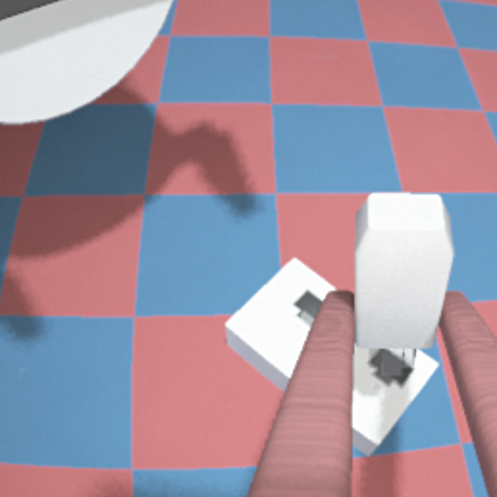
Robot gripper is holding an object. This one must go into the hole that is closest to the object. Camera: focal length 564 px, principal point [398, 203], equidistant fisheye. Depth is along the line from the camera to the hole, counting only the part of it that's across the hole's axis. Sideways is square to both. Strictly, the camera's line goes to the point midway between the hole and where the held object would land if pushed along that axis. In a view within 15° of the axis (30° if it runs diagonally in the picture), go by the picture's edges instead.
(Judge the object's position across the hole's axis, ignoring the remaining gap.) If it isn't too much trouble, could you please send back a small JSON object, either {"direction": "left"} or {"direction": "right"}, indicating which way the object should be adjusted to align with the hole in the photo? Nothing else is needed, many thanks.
{"direction": "right"}
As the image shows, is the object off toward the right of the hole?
No
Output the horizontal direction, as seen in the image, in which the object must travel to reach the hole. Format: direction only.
right
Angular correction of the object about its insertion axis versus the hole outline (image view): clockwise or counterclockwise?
clockwise
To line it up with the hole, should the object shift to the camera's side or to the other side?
the other side
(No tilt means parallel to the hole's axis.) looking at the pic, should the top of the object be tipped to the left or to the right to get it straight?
right
